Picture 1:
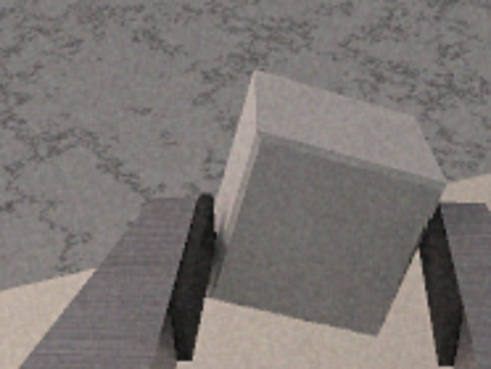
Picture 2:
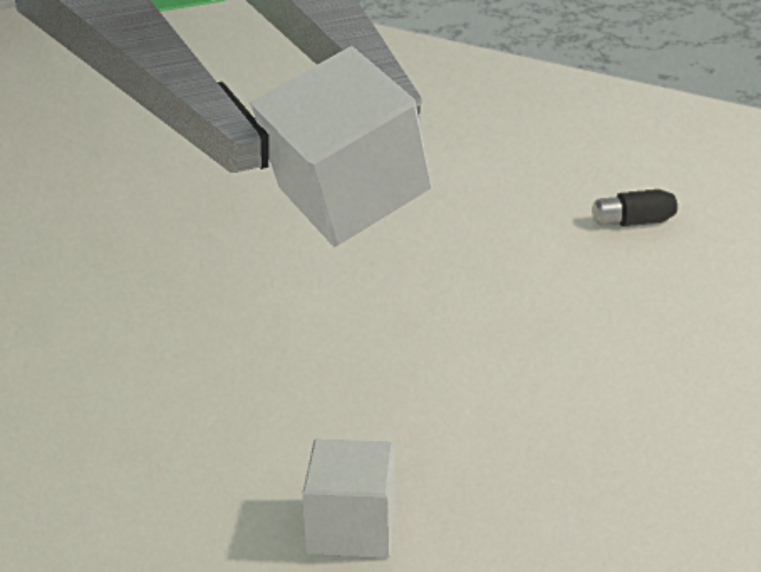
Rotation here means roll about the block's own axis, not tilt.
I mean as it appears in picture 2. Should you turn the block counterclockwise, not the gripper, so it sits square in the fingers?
no
